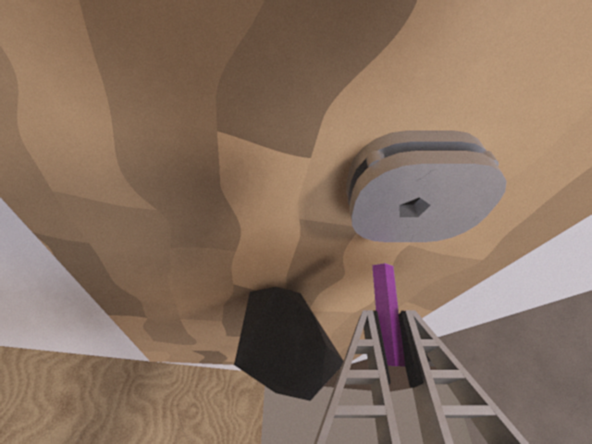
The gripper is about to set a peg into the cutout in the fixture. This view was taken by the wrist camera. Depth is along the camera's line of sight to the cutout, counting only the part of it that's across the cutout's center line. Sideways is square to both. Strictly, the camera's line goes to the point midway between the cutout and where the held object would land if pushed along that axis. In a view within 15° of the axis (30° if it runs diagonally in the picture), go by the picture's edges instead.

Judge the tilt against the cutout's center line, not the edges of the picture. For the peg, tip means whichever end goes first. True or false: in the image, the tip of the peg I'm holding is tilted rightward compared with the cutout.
True
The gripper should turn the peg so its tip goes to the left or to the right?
So the tip goes to the left.
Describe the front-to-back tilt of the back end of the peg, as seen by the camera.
Leaning away from the camera
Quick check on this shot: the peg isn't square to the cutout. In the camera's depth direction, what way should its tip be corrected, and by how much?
Away from the camera, 9.8°
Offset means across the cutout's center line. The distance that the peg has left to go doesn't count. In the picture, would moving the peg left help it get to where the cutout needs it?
No
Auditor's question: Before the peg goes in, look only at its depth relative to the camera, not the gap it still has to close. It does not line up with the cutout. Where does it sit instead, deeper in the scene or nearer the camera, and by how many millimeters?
Deeper in the scene, 28.3 mm
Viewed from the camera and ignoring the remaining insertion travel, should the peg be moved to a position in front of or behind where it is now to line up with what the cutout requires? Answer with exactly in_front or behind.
in_front
